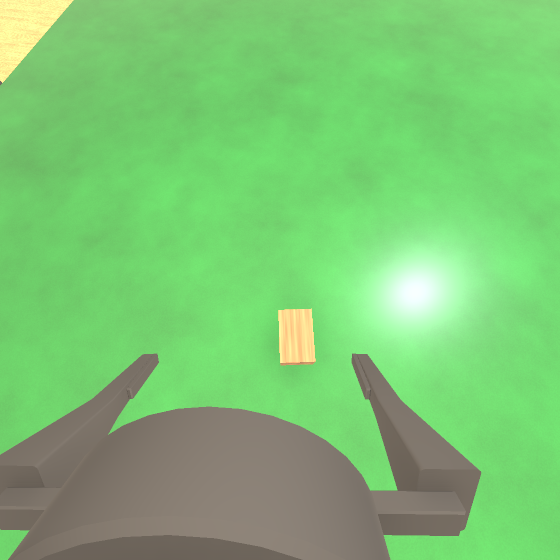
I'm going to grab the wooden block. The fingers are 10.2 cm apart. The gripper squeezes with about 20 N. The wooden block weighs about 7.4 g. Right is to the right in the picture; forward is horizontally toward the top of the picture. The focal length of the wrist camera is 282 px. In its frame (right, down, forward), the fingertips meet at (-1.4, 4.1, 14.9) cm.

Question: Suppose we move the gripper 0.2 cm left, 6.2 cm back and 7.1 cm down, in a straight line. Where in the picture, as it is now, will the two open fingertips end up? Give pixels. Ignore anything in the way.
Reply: (184, 463) and (334, 464)

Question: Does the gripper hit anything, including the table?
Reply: Yes.
